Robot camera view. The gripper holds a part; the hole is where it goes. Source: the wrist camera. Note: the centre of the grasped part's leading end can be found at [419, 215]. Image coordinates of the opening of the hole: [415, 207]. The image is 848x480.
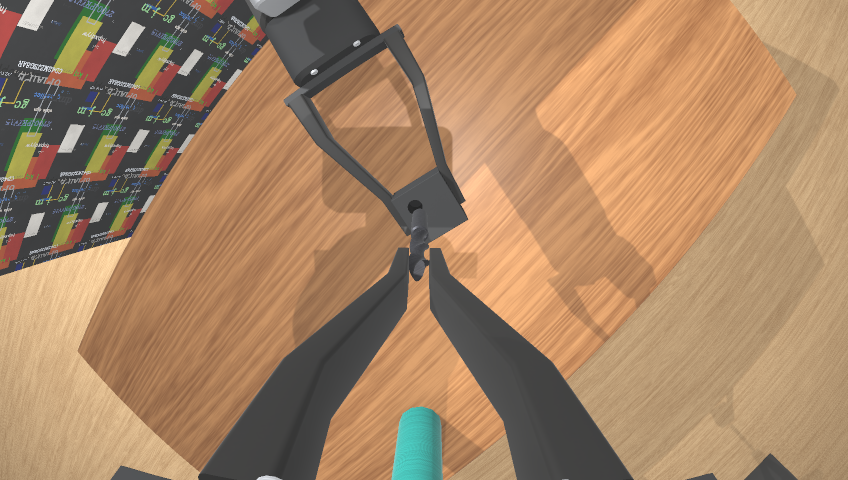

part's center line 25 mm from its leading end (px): [419, 226]
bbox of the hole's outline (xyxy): [407, 199, 422, 214]
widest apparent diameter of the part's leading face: 12 px
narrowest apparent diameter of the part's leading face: 12 px
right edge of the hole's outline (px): [422, 207]
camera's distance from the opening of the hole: 26.4 cm
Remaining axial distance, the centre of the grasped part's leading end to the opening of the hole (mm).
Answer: Can't tell exactly when looking along the axis: about 6 to 34 mm. A look from the side would help.
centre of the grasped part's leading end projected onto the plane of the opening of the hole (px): [419, 209]
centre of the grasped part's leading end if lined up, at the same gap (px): [414, 213]
